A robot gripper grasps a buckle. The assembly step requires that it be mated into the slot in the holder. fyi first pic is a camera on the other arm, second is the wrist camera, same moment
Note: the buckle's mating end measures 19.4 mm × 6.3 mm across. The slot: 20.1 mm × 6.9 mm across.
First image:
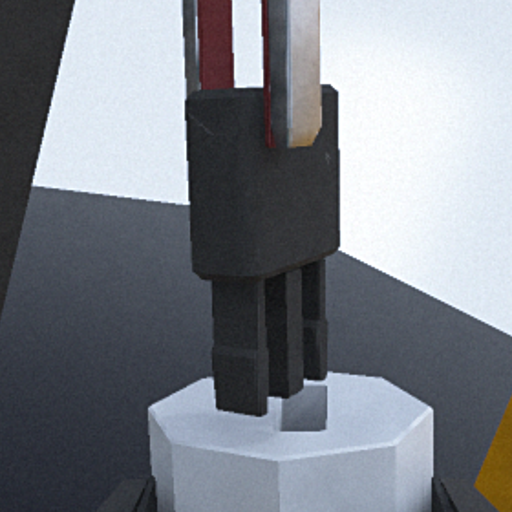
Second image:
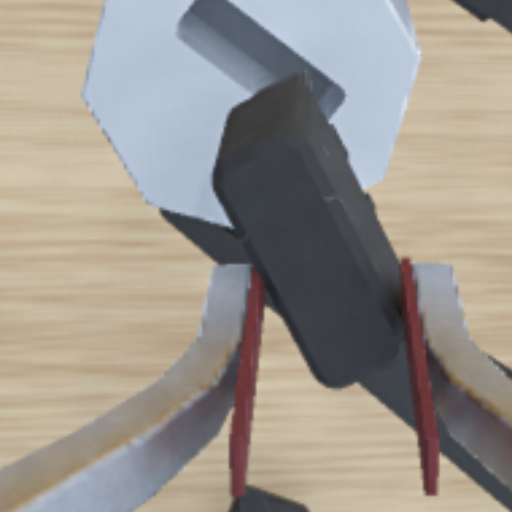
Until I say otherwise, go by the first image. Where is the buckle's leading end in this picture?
(273, 393)
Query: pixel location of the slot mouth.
(301, 406)
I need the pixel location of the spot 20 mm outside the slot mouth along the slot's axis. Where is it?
(297, 260)
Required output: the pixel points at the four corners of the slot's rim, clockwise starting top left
(279, 384), (327, 384), (326, 431), (270, 431)
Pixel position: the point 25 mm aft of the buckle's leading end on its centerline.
(268, 192)
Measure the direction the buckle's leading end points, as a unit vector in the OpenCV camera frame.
[0.05, 0.98, 0.21]
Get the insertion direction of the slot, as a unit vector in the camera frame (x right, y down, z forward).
[0.06, 0.98, 0.21]
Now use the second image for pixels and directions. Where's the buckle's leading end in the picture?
(315, 149)
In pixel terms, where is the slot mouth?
(260, 63)
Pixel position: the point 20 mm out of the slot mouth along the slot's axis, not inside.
(250, 106)
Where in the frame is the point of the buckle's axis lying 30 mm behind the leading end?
(312, 239)
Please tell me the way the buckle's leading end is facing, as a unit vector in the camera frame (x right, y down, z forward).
[0.02, -0.25, 0.97]
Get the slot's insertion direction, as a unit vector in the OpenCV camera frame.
[0.03, -0.25, 0.97]
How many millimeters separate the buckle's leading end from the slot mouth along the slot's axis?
5.0 mm
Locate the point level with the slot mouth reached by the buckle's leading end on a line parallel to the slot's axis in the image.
(316, 137)
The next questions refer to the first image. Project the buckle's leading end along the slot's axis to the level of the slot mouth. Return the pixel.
(275, 431)
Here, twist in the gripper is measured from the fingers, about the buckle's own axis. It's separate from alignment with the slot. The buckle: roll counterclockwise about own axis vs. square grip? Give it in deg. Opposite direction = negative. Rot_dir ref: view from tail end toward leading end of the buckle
26
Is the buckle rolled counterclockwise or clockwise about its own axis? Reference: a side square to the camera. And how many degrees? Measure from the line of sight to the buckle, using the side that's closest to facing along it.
Clockwise, 29 degrees
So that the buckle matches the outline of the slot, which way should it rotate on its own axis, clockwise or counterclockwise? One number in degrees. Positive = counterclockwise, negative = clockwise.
25
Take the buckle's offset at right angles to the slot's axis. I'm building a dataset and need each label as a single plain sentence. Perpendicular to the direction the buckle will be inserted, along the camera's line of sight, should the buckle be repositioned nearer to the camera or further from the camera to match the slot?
It should be repositioned further from the camera.
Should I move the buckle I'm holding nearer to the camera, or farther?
I should move it farther.
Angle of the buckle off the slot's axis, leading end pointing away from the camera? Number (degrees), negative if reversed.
0
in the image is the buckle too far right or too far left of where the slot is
too far left
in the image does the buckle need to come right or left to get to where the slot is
right
